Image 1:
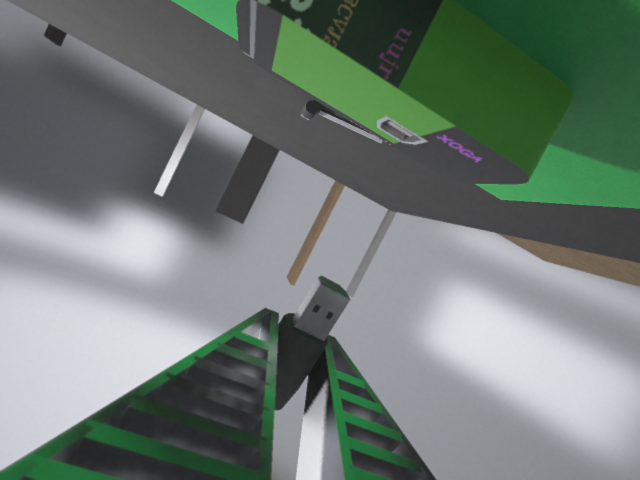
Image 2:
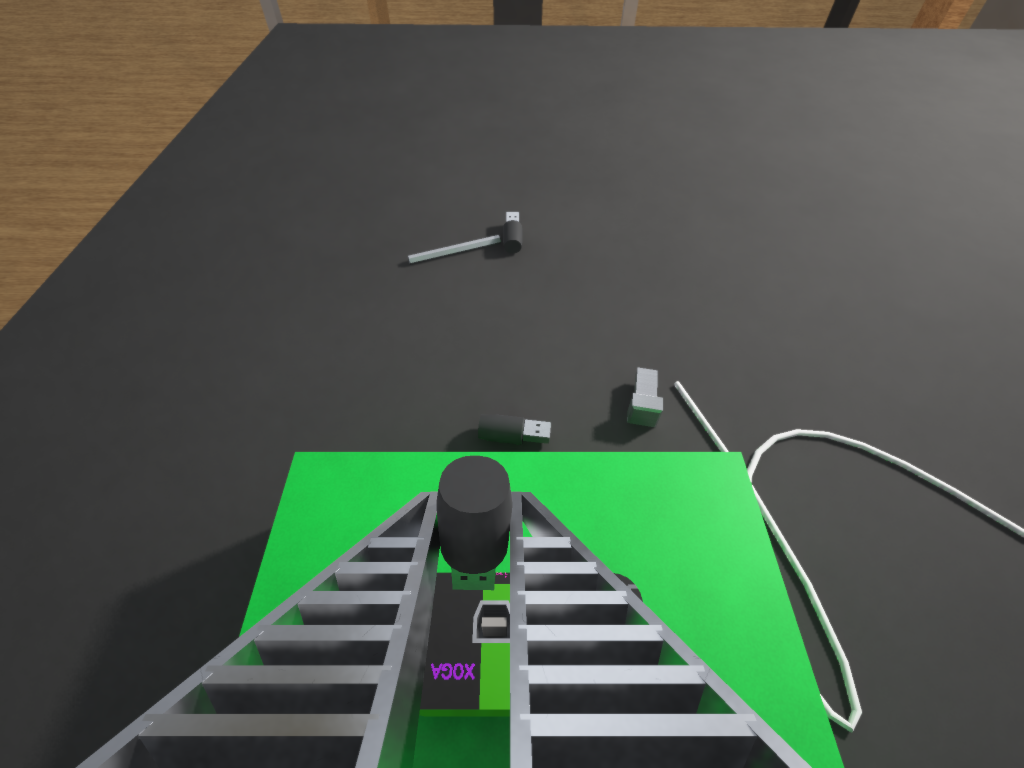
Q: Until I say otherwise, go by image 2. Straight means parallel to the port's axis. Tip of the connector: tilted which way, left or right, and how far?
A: 3° to the left
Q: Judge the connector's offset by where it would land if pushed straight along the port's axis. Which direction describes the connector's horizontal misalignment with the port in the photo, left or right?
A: Left
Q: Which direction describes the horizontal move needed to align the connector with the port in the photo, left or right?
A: Right
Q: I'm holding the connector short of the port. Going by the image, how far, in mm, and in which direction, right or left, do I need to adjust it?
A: 3.0 mm, right
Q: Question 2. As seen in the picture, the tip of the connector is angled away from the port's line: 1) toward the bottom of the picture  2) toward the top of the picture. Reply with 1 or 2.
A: 1
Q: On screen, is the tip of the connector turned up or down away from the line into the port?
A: down
